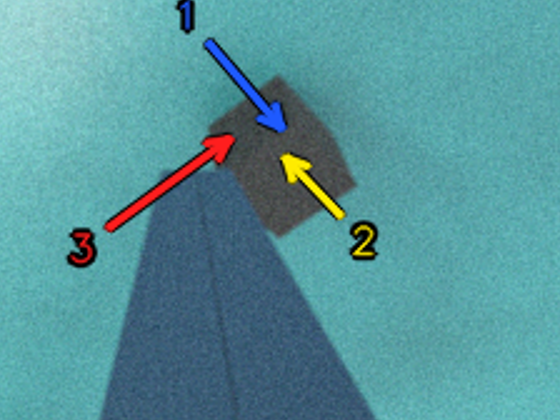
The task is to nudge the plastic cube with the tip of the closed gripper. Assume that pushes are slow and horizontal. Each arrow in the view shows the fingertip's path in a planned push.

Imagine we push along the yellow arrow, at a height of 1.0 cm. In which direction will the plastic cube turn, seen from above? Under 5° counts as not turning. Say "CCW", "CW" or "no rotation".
no rotation
